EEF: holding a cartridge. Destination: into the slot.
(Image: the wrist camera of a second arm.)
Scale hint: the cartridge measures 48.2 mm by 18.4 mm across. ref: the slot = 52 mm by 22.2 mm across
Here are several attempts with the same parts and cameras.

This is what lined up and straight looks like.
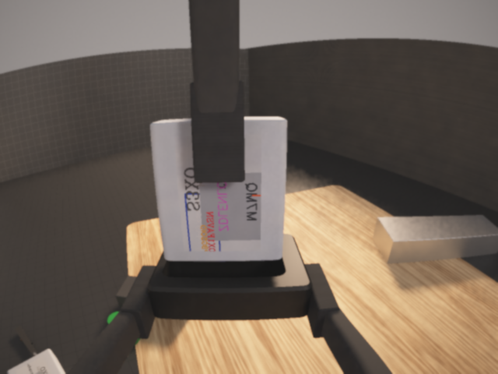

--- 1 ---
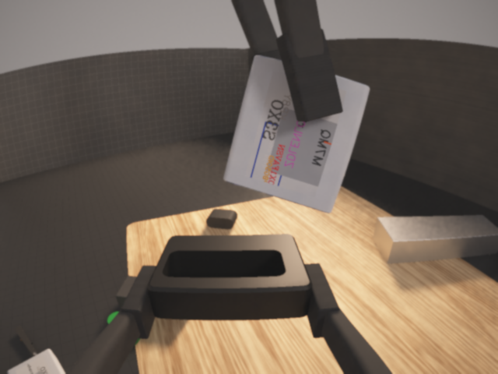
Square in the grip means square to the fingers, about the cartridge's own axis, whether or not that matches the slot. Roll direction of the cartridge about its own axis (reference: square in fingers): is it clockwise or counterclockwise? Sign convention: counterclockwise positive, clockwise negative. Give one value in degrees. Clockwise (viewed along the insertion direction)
-24

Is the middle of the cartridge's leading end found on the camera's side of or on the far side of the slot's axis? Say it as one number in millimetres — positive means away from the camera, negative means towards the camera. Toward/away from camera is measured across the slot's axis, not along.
15

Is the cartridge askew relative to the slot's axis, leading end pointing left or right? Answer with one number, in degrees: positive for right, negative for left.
-15

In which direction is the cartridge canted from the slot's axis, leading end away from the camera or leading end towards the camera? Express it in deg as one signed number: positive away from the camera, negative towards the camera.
-1
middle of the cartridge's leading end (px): (278, 192)
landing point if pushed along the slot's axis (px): (276, 246)
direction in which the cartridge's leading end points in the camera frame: [-0.24, 0.92, 0.29]
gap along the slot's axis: 27 mm

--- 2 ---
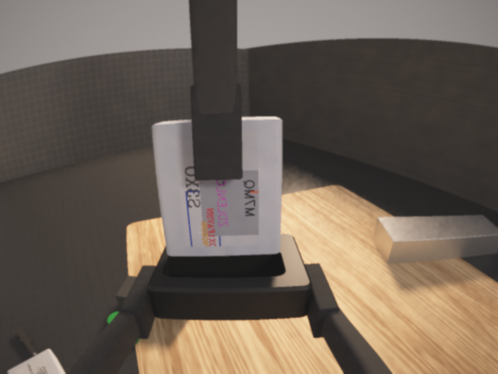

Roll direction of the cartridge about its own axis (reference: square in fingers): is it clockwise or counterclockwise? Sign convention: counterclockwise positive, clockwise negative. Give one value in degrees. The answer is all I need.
0

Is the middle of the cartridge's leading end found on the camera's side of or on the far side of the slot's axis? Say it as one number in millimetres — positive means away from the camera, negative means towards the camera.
5

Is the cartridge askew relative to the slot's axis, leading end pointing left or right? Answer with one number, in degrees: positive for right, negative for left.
1

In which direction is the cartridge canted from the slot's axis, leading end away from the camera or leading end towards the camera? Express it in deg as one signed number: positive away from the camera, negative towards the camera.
0
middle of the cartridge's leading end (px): (223, 245)
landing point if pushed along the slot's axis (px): (224, 257)
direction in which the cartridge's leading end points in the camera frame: [0.03, 0.95, 0.31]
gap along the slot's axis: 6 mm

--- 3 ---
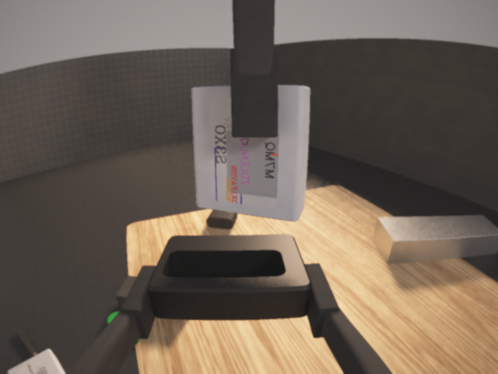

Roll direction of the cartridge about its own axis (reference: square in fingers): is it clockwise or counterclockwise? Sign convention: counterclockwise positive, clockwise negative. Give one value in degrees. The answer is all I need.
-22

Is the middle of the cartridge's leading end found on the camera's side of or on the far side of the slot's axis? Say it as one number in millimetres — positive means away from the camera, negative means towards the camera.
17

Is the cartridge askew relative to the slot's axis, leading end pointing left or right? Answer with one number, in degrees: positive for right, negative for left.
-1

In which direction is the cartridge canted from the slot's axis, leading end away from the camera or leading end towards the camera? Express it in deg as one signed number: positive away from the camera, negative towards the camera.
1
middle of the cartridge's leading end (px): (250, 207)
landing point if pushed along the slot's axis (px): (250, 244)
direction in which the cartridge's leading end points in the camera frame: [0.01, 0.95, 0.33]
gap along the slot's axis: 19 mm

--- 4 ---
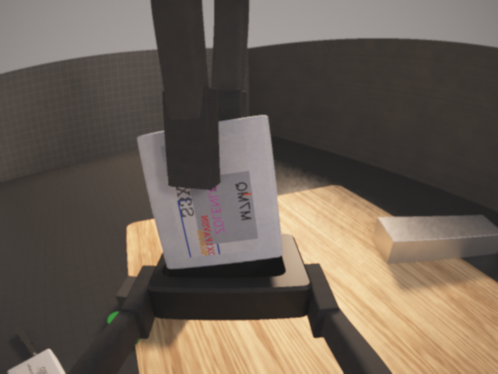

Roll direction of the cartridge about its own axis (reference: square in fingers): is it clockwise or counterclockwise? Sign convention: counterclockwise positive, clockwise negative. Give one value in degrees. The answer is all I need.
18

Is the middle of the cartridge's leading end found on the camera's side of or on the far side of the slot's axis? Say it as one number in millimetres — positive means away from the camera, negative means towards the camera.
0

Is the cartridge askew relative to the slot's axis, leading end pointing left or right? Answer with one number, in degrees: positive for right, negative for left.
7

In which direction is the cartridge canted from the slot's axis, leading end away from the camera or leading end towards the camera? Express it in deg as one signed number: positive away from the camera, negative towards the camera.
-3
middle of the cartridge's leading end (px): (224, 254)
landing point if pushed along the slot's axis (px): (225, 263)
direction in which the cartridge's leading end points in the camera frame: [0.14, 0.95, 0.27]
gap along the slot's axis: 5 mm

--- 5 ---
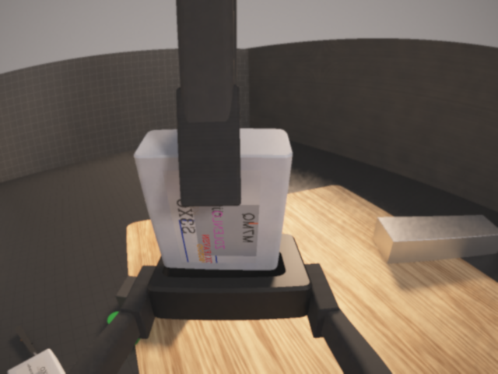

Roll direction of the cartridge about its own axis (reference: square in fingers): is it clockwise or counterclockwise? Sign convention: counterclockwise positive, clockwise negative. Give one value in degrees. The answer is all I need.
0

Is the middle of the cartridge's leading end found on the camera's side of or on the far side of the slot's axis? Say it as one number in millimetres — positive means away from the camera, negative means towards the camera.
2

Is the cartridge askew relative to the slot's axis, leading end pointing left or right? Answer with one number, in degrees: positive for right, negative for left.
1

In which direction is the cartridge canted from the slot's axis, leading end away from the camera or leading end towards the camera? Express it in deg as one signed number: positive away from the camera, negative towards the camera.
20
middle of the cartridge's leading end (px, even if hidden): (220, 253)
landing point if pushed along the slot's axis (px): (221, 260)
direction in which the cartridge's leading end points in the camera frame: [0.00, 0.78, 0.62]
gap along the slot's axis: 4 mm

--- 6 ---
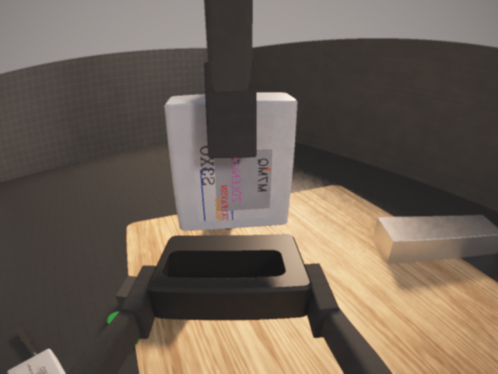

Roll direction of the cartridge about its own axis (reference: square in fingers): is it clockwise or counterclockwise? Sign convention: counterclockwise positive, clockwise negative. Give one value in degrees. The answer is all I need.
5

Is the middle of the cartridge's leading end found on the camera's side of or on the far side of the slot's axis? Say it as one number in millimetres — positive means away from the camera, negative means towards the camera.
15

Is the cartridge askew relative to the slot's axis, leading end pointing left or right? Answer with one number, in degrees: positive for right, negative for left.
0

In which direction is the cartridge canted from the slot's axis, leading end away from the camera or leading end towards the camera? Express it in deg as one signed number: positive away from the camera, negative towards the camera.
11
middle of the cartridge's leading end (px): (232, 217)
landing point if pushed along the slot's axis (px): (233, 246)
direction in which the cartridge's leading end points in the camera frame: [0.01, 0.87, 0.49]
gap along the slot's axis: 15 mm
